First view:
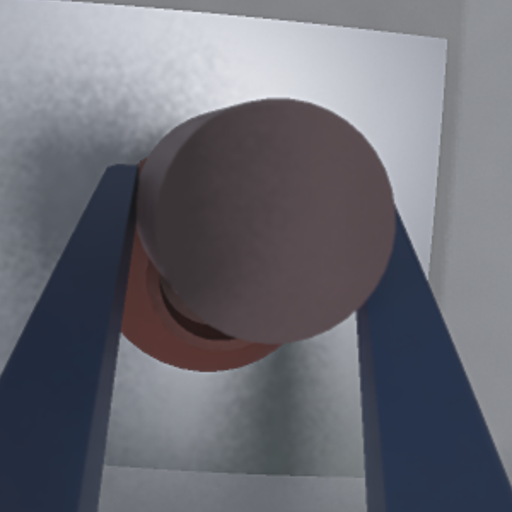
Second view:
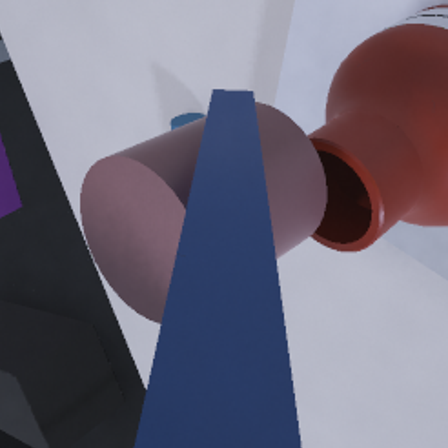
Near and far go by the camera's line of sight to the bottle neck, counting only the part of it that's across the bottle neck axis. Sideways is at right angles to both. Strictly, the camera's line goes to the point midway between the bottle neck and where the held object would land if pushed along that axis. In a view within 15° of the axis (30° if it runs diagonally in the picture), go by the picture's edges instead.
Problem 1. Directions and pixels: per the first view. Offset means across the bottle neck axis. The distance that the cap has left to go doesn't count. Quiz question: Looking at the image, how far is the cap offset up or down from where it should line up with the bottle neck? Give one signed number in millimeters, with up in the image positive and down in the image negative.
+11.7 mm
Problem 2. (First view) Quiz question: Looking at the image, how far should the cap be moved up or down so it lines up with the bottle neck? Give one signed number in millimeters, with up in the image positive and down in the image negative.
-11.7 mm
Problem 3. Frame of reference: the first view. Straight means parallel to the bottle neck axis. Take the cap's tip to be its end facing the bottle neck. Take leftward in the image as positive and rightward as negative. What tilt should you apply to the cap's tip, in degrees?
-6°
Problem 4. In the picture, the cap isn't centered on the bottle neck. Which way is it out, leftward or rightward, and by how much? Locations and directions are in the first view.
Rightward, 1.0 mm
